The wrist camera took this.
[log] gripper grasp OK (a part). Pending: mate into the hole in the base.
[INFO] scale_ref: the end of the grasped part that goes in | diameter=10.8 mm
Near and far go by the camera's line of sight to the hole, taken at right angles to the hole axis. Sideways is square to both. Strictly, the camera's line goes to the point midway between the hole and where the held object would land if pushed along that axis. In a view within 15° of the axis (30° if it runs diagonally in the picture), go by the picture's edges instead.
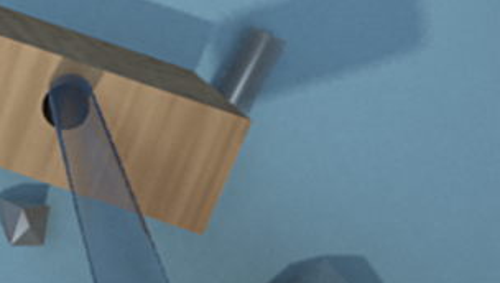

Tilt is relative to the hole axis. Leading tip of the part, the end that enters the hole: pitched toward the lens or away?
Toward the lens
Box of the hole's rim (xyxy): [41, 84, 89, 129]
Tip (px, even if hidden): (69, 92)
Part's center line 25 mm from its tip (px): (85, 143)
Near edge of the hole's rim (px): (56, 86)
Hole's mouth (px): (65, 107)

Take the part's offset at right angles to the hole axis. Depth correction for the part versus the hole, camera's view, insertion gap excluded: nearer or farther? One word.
farther

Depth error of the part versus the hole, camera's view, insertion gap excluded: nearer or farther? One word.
nearer
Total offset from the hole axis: 4.3 mm
